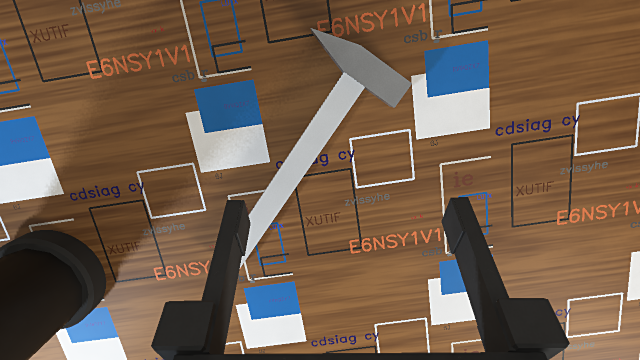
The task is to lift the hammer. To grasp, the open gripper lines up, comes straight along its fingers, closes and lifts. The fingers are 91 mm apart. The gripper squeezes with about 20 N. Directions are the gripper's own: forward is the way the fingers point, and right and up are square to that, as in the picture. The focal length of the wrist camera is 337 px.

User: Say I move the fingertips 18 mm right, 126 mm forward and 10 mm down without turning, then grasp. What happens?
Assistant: It's held firmly, and lifts cleanly.

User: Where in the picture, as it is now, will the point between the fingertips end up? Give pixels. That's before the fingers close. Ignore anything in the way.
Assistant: (361, 86)

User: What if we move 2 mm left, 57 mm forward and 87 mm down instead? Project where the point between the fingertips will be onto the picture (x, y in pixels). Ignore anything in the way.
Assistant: (335, 225)

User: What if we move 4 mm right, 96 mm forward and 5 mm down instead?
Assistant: (343, 103)

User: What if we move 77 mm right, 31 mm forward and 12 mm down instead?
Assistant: (483, 178)

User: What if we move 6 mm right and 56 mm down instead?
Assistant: (353, 272)

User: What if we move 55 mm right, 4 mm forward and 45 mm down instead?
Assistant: (440, 255)

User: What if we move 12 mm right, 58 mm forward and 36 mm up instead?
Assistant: (367, 74)

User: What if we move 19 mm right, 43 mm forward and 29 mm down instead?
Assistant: (372, 186)

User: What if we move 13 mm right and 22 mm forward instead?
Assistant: (370, 176)
